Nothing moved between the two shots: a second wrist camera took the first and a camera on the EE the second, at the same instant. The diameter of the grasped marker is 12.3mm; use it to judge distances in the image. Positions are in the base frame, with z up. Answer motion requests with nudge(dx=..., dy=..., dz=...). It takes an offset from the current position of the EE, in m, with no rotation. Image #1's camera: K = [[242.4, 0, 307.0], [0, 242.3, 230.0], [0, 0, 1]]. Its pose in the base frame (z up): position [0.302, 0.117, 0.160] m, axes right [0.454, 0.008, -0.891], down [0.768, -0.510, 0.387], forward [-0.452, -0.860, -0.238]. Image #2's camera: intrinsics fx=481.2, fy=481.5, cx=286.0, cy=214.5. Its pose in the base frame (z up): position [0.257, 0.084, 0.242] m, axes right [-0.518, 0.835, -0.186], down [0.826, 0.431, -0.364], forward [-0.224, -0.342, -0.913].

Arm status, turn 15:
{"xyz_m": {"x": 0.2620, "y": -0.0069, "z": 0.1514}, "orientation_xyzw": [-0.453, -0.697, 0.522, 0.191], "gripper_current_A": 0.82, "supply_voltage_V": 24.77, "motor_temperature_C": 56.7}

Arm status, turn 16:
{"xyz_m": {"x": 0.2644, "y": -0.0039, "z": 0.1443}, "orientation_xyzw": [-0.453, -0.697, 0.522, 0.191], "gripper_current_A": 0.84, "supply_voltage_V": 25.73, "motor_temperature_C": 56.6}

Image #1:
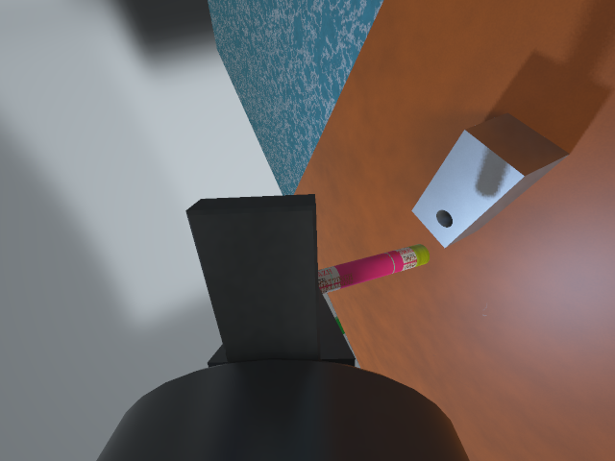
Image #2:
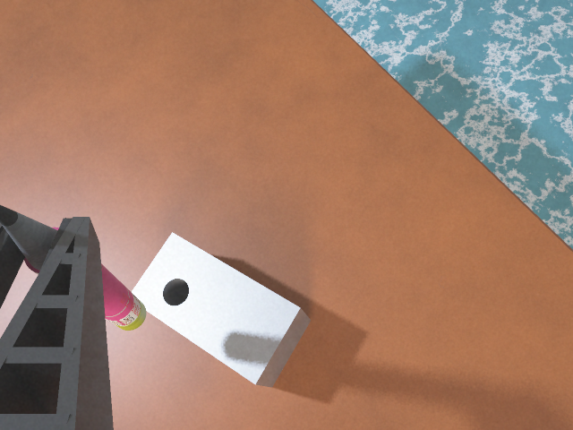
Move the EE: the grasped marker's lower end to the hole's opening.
nudge(dx=-0.0153, dy=-0.0074, dz=-0.0361)
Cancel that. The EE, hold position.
nudge(dx=0.0000, dy=0.0000, dz=0.0000)
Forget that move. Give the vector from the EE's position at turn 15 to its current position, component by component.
{"x": 0.0024, "y": 0.0030, "z": -0.0071}
